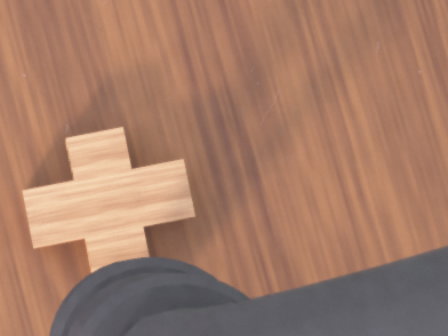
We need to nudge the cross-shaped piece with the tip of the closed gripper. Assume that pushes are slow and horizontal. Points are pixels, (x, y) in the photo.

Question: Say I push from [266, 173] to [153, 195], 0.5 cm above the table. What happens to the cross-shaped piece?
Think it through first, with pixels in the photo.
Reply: In the photo, it goes mostly left.
The center of mass is at [107, 204].
The push's line passes through the center of mass.
Pushing left, through the center of mass, slides it with almost no turn.
Answer: It slides along with almost no turn.
